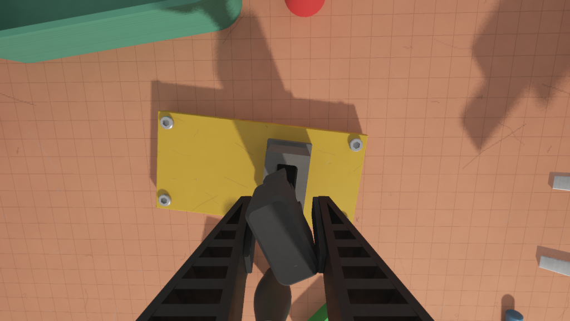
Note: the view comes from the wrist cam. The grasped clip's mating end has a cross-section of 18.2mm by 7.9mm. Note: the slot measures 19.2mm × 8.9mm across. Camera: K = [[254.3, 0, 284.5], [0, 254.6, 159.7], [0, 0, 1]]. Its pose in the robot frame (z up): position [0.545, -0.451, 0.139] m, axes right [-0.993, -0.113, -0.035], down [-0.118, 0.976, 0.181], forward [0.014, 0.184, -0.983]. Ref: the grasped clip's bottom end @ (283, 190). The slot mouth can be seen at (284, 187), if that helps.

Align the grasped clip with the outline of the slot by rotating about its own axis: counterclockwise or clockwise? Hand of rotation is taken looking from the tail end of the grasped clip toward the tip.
clockwise
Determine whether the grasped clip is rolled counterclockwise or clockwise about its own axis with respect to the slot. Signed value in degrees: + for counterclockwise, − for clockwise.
+30.9
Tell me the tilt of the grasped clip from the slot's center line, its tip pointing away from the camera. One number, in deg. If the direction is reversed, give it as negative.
-0.1
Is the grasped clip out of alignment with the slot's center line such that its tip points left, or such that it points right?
left
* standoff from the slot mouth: 5 mm
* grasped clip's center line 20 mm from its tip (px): (283, 210)
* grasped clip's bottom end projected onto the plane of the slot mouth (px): (284, 187)
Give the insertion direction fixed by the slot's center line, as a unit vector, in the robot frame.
[0.00, 0.00, -1.00]
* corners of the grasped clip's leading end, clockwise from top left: (265, 176), (284, 167), (301, 204), (283, 212)
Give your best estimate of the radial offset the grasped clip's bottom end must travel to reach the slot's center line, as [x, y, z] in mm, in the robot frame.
[0.0, 0.3, 0.0]
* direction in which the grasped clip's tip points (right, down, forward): [0.00, -0.19, 0.98]
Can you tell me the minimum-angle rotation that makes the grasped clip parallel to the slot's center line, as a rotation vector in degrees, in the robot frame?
[0, 2, 0]
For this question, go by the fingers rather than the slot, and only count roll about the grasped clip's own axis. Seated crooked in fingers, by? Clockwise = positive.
-24.4°
